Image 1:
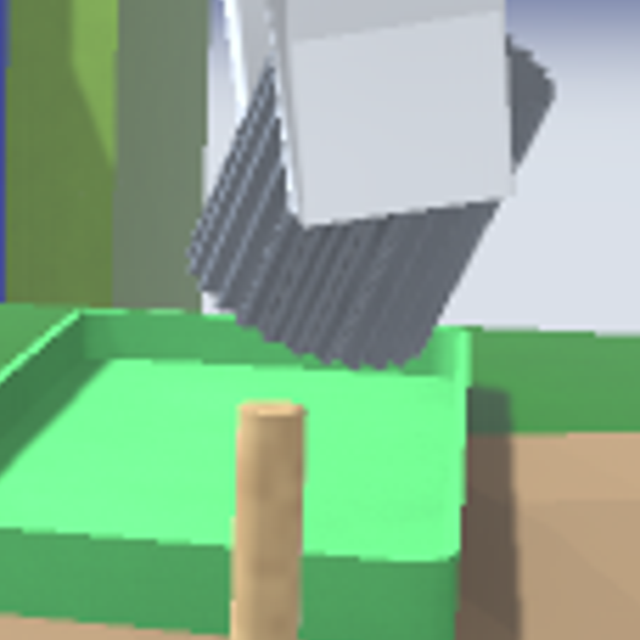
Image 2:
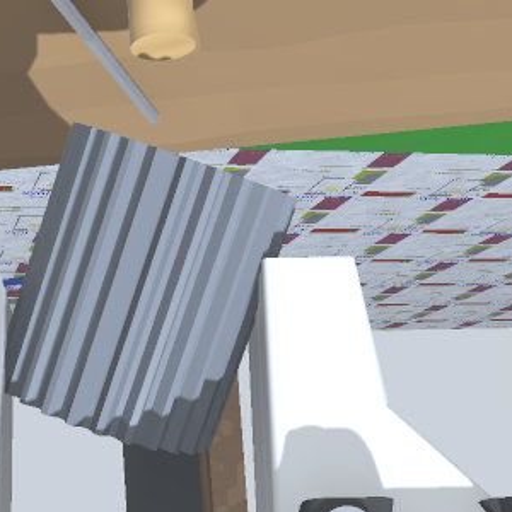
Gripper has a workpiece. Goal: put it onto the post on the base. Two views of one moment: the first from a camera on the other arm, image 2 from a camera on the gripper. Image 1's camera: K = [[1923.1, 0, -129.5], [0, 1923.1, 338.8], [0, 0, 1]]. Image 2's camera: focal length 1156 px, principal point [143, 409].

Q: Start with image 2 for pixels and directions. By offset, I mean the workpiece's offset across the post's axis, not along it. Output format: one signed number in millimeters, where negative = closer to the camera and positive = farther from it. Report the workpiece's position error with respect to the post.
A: 3

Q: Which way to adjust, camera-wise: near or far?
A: Near.

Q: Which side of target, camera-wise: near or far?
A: Far.

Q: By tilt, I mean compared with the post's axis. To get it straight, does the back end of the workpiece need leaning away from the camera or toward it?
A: Toward the camera

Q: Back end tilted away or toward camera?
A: away

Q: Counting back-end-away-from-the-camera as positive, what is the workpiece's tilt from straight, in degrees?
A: 17 degrees

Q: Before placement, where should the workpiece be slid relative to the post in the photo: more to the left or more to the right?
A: It should be slid more to the left.

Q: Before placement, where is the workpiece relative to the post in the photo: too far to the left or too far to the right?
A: It's too far to the right.

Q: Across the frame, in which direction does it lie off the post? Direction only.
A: right

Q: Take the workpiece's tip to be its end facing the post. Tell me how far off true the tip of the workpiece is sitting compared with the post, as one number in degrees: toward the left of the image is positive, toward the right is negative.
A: -23°

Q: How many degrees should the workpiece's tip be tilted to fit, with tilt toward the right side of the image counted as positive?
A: -23°

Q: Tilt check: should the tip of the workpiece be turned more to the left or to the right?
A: left
